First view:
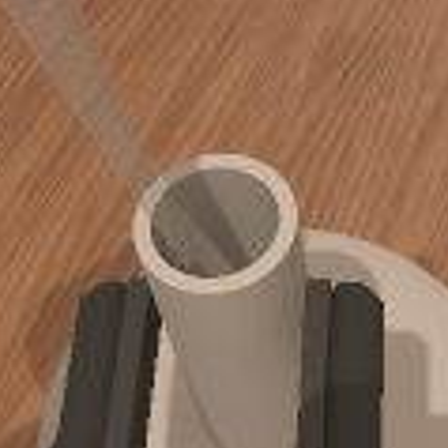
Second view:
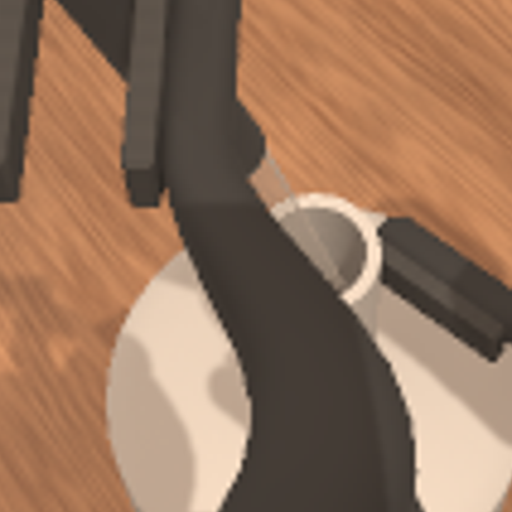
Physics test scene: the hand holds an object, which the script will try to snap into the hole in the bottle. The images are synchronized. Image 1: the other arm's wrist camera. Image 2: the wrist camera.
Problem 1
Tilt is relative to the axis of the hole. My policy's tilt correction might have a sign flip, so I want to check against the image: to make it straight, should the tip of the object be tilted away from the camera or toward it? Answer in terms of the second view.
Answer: The tip should be tilted toward the camera.
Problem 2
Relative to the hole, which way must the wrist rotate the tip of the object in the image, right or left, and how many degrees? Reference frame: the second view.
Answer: Left, 15.2 degrees
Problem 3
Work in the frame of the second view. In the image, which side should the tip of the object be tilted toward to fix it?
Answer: Left
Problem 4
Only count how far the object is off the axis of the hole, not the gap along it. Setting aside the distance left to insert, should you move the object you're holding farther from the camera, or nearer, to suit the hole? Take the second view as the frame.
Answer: Farther
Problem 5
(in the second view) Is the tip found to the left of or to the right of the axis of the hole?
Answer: right
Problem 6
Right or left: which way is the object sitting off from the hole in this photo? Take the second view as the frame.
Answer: right
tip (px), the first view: [188, 261]
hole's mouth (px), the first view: [214, 221]
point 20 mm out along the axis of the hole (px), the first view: [180, 88]
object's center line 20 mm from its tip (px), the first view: [99, 106]
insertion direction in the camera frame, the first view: [0.01, 0.51, 0.86]
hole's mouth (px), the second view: [315, 253]
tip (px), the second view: [339, 284]
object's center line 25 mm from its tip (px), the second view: [277, 208]
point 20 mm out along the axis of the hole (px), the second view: [313, 176]
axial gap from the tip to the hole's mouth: 1.6 mm
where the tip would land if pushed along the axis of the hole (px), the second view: [339, 290]
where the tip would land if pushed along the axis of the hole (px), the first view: [190, 270]
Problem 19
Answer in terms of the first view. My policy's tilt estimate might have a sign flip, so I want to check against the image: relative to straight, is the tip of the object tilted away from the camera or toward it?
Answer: The tip is tilted toward the camera.
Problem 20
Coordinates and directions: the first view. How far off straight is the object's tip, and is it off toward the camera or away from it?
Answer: 12.5°, toward the camera
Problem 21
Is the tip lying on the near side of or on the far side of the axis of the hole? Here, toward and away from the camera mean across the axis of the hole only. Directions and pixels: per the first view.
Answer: near side
